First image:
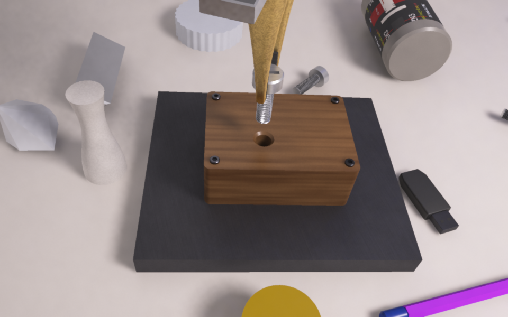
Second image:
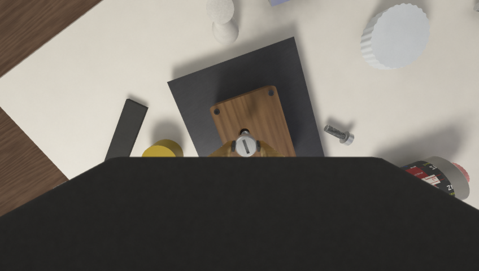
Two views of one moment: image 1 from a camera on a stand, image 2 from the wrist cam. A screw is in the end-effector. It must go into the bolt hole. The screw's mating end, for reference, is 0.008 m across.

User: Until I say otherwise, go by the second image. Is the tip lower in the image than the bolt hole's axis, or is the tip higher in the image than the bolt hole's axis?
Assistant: higher

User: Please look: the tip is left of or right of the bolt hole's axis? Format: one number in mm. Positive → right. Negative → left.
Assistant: 0.4

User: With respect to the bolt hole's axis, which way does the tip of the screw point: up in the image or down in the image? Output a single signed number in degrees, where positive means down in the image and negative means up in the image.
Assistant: 0
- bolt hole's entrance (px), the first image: (263, 138)
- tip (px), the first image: (263, 118)
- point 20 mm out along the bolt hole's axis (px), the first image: (267, 112)
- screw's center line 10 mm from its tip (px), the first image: (264, 105)
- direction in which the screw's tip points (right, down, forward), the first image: [-0.07, 0.63, 0.77]
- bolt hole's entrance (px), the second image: (244, 133)
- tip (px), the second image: (245, 135)
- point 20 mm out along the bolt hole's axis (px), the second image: (245, 139)
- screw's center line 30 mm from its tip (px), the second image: (246, 146)
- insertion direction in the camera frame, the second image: [-0.03, -0.25, 0.97]
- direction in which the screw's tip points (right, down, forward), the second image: [-0.01, -0.25, 0.97]
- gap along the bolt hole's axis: 14.2 mm
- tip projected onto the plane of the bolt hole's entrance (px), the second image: (245, 131)
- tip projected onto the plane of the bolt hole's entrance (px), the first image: (260, 137)
